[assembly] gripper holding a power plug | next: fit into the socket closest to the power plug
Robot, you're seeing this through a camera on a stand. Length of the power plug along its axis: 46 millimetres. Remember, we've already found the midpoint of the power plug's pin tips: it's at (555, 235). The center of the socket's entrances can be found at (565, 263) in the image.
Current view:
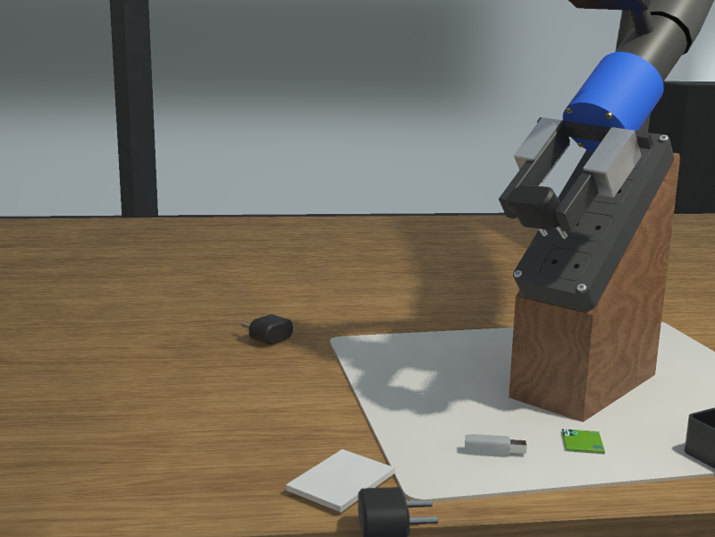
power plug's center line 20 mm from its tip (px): (543, 218)
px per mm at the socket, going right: 1.3
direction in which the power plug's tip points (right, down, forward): [0.55, 0.64, 0.54]
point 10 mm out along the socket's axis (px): (562, 255)
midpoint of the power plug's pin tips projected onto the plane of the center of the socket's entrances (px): (565, 262)
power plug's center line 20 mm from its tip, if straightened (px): (548, 218)

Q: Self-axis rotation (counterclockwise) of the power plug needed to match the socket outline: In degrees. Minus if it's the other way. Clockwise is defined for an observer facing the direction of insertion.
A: 4

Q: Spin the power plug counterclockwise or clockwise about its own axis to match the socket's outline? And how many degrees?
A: 4 degrees counterclockwise

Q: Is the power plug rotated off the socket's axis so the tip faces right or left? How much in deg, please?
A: 9 degrees right

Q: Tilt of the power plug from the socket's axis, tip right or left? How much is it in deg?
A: 9 degrees right

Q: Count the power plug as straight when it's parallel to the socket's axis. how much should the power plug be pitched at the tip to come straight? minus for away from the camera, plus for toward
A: -6°
